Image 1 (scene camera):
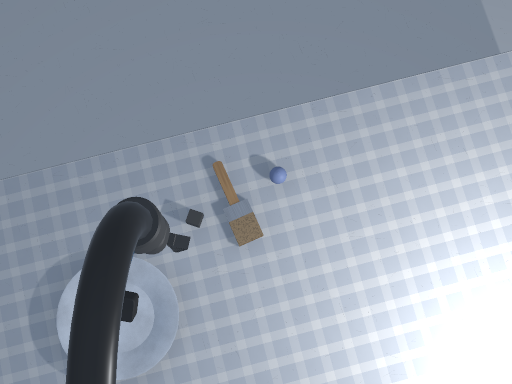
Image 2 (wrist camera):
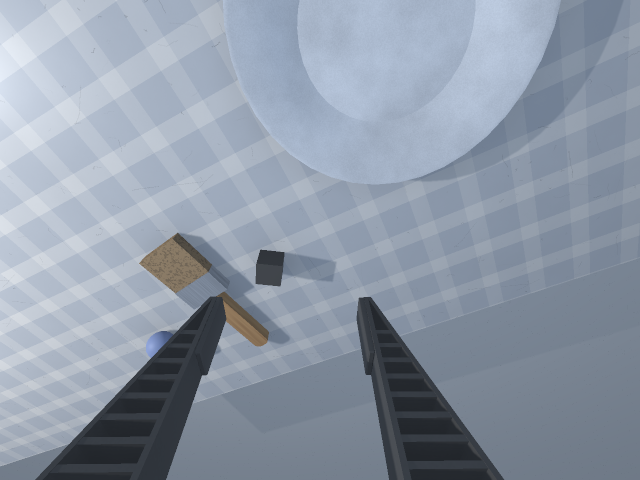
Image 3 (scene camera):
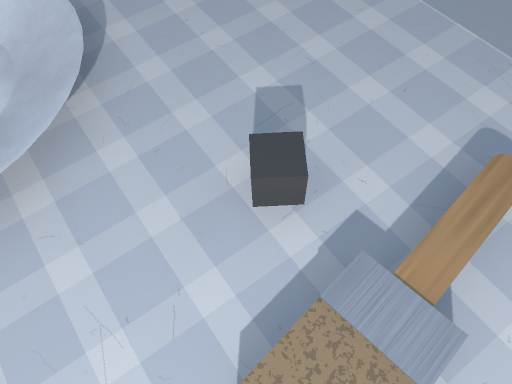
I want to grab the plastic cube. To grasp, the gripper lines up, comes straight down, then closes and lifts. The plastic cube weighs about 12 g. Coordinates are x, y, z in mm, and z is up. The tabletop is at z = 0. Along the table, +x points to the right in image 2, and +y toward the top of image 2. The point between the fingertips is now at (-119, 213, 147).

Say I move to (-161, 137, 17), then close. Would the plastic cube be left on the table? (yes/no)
no

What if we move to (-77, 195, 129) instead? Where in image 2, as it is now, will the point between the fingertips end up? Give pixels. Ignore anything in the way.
(372, 309)

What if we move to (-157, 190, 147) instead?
(218, 344)

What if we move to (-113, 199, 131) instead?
(307, 307)

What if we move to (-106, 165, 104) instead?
(319, 316)
